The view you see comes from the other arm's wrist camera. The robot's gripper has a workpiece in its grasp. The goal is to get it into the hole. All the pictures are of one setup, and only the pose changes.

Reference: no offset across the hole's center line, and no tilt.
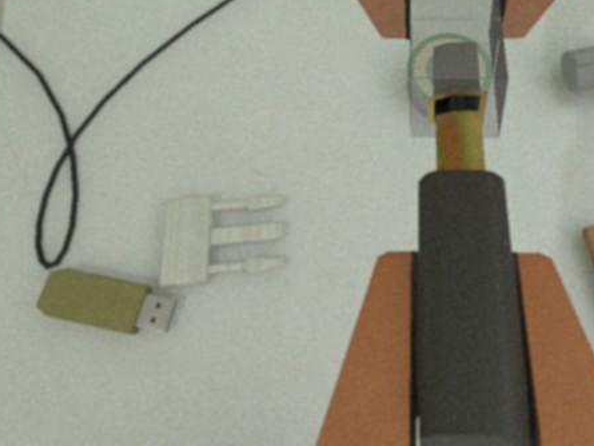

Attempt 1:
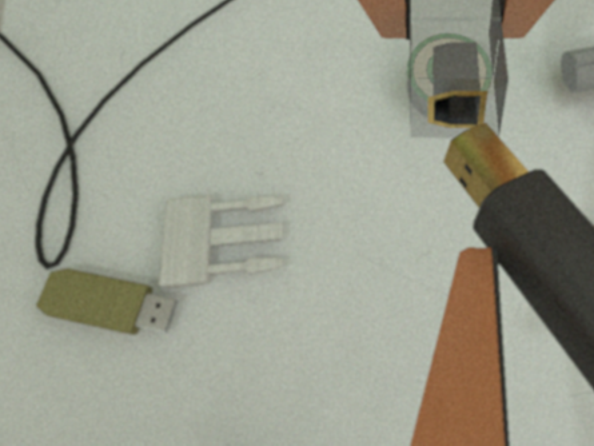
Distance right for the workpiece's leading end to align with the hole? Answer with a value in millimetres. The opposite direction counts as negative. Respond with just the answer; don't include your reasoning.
-1
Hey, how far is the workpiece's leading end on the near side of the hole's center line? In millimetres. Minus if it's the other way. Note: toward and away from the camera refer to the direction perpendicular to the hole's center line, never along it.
-3
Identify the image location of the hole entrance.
(456, 110)

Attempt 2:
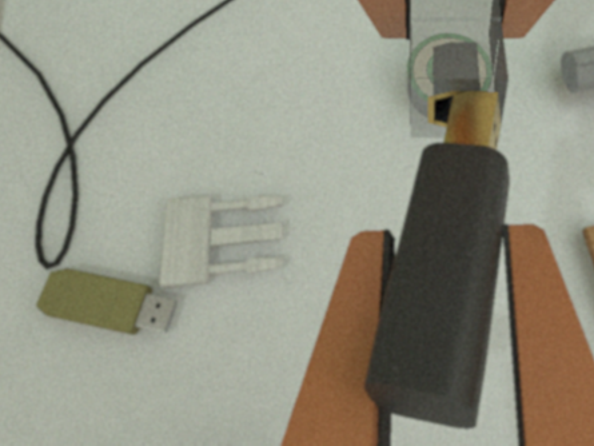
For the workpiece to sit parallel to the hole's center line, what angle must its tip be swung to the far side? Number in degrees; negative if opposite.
-4
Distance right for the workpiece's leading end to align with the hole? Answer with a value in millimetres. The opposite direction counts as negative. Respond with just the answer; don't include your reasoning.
-4
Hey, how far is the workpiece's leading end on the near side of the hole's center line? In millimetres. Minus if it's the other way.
+2
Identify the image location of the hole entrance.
(456, 110)

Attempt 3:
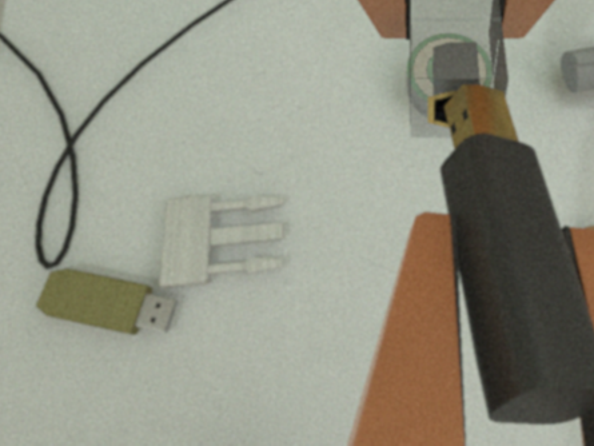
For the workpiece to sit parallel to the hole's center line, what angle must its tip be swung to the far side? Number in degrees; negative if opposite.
-3
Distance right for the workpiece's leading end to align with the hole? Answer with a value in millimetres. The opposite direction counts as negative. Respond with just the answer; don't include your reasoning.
-3
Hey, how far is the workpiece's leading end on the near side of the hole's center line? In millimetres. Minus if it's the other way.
+4
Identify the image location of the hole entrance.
(456, 110)
